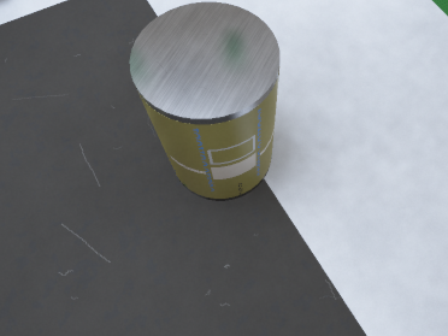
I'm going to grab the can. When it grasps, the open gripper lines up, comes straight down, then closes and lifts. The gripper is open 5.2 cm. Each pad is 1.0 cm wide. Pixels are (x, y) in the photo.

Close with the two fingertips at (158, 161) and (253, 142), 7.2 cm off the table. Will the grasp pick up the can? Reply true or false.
false
